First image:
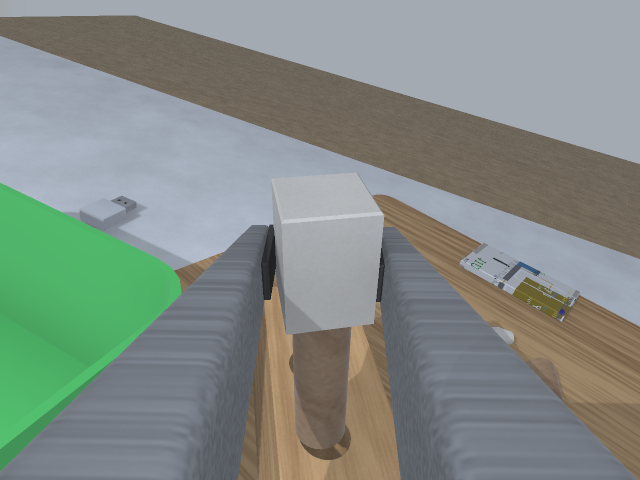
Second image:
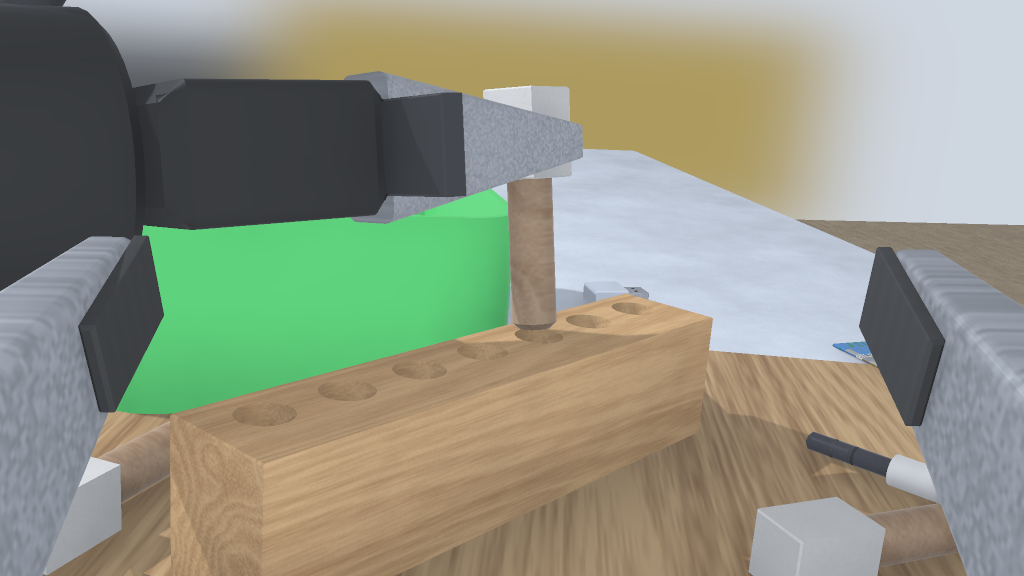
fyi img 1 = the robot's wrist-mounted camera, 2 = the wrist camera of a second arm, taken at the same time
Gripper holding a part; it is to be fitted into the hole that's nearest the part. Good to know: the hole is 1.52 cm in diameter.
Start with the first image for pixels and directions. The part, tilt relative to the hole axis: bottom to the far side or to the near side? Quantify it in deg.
3 degrees to the far side
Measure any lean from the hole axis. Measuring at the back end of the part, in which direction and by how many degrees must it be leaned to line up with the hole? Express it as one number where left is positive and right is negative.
-10°
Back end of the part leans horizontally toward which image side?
Left
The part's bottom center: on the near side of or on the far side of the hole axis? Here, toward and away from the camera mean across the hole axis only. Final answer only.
near side
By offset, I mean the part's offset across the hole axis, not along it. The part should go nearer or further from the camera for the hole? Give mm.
Further, 1 mm.
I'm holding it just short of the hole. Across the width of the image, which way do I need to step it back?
To the right.
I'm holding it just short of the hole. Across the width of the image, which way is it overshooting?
To the left.
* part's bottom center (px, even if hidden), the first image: (320, 430)
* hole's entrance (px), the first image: (324, 434)
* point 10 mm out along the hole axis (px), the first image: (331, 412)
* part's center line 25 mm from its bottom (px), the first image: (321, 368)
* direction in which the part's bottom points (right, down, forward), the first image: [-0.01, 0.85, 0.53]
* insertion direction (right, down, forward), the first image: [-0.18, 0.83, 0.52]
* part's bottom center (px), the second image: (534, 327)
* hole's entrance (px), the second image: (538, 335)
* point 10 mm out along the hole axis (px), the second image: (541, 304)
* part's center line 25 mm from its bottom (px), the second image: (531, 248)
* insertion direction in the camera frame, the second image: [-0.07, 0.97, 0.25]
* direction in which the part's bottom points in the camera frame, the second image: [0.04, 0.99, 0.12]
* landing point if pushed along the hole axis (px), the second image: (534, 334)
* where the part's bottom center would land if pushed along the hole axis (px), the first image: (318, 435)
